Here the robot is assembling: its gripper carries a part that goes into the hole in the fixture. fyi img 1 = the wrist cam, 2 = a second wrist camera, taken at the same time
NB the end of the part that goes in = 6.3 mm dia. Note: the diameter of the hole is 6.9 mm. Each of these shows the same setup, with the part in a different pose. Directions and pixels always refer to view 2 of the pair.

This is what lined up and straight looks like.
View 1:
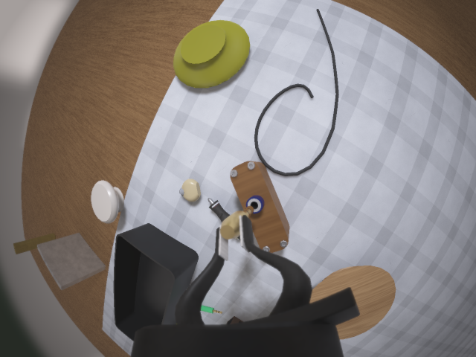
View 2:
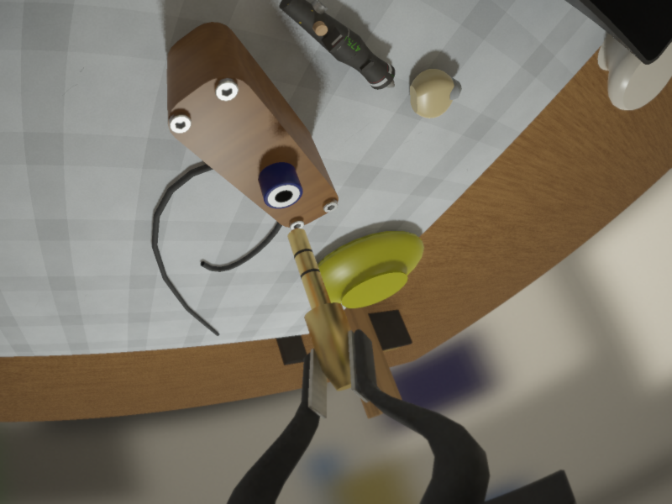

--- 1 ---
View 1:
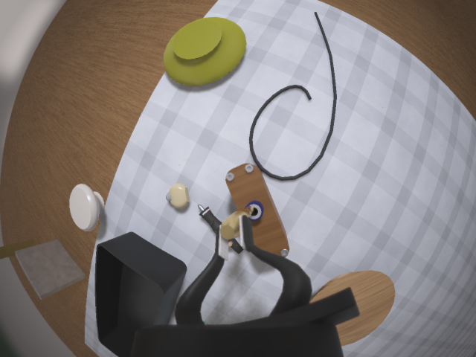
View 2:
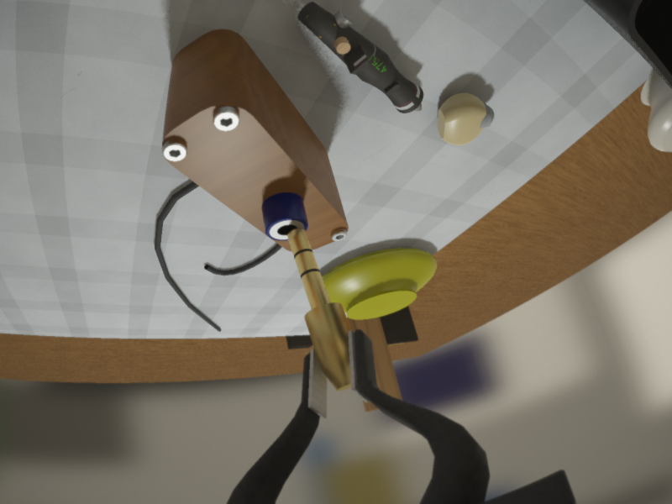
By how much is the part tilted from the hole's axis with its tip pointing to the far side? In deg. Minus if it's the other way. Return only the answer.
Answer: 2.2

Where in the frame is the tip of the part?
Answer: (295,232)
